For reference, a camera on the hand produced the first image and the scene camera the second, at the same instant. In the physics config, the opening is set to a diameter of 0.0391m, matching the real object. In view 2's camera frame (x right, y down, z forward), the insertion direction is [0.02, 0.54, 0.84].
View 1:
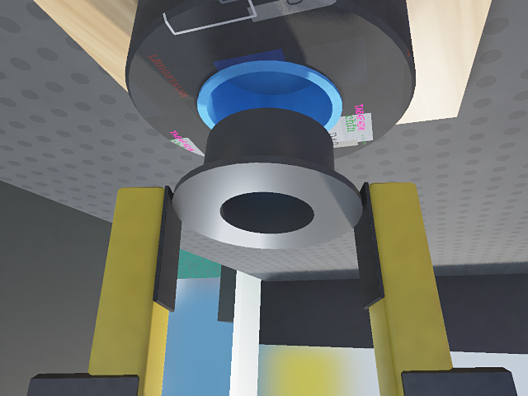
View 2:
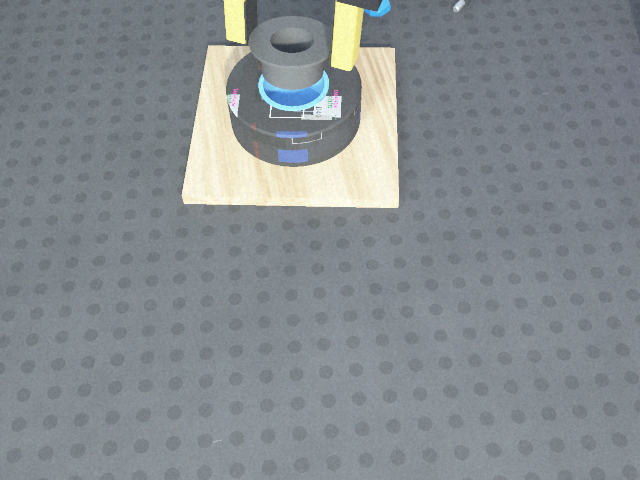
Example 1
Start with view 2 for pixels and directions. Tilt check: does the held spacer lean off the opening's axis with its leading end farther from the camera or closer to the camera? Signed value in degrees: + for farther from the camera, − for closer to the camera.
-7.6

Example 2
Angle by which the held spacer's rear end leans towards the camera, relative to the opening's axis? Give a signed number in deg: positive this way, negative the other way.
-7.6

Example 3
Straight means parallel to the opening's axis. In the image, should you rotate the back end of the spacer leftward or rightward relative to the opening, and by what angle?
Leftward, 2.3°

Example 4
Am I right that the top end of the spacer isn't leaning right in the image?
No

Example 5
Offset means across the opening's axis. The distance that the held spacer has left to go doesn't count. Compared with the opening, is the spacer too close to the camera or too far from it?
Too close
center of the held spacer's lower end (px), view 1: (269, 150)
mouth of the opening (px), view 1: (269, 113)
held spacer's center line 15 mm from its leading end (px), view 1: (267, 193)
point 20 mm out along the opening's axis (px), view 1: (267, 171)
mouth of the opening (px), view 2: (293, 83)
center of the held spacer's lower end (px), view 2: (292, 70)
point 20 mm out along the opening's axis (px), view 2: (292, 59)
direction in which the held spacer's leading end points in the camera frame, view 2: [-0.01, 0.65, 0.76]
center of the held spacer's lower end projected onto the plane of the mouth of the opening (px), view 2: (293, 85)
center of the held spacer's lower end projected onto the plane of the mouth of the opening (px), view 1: (270, 115)

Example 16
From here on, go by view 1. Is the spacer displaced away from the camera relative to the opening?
Yes

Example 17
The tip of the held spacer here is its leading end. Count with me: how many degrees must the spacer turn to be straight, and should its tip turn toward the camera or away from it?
7.8 degrees, toward the camera.

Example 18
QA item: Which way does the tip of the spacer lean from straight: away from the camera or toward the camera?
The tip leans 7.8° away from the camera.
